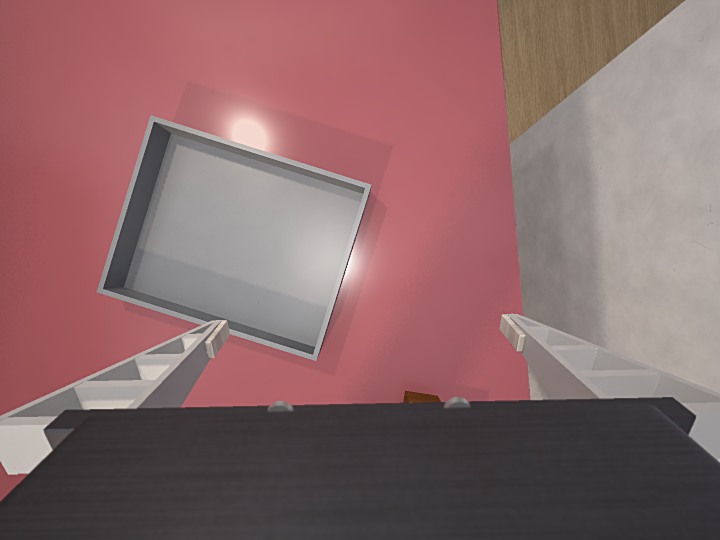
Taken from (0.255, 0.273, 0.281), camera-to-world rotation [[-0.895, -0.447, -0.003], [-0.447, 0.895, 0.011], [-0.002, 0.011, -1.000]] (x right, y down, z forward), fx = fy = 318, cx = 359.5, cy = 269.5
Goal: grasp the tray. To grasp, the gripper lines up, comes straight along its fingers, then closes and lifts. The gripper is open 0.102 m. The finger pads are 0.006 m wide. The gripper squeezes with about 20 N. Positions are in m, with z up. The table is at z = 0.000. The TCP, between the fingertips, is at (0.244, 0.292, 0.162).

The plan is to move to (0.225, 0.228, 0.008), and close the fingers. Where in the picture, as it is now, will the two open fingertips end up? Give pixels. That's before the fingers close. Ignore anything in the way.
(355, 236) and (474, 233)

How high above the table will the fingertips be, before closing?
0.008 m

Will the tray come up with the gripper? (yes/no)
no
